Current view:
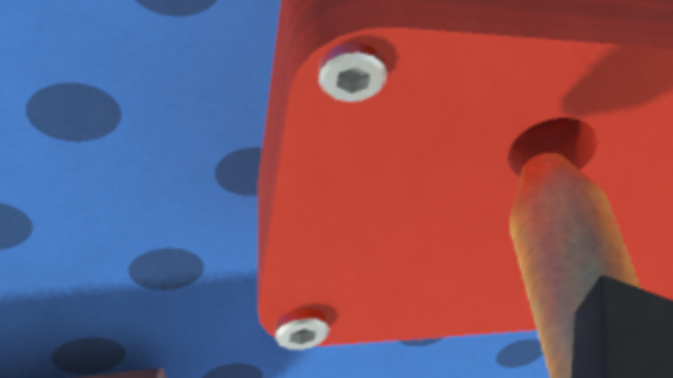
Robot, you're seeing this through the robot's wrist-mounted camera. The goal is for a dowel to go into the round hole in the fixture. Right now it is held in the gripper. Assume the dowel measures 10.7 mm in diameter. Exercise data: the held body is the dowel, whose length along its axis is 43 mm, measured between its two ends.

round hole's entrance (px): (553, 150)
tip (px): (544, 168)
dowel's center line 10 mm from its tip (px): (567, 242)
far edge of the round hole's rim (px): (562, 178)
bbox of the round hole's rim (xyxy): [508, 117, 597, 181]
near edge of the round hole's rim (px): (544, 120)
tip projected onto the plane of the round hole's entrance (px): (531, 127)
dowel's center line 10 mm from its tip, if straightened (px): (566, 239)
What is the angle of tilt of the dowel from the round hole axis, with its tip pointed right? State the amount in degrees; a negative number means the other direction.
-1
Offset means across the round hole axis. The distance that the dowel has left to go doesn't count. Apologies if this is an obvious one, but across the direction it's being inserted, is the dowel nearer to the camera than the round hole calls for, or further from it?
nearer
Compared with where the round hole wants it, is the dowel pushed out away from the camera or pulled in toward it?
Pulled in
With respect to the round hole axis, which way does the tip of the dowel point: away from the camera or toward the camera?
toward
